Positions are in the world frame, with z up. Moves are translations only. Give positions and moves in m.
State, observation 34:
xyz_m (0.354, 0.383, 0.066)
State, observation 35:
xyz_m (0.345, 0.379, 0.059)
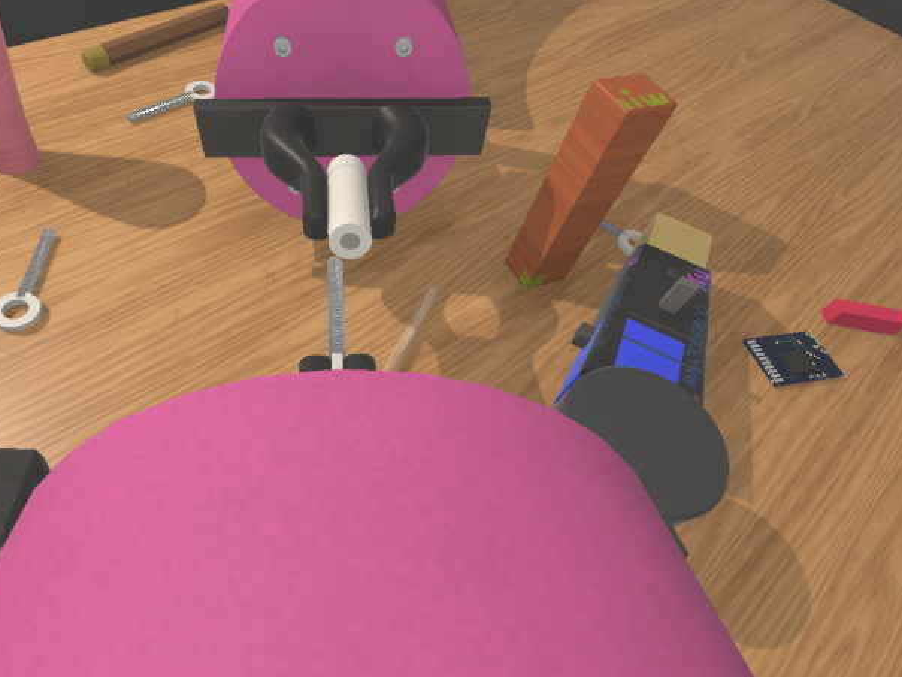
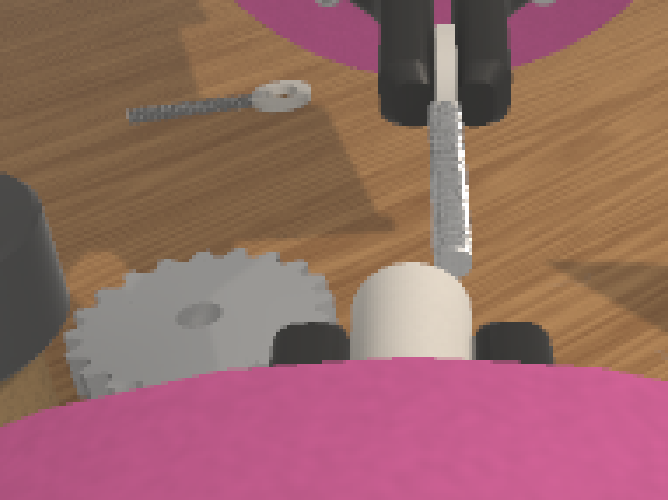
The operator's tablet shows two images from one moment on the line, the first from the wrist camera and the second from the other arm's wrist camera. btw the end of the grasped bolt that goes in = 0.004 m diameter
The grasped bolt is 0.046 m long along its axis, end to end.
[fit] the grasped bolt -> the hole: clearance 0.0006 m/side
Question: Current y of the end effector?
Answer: 0.379 m
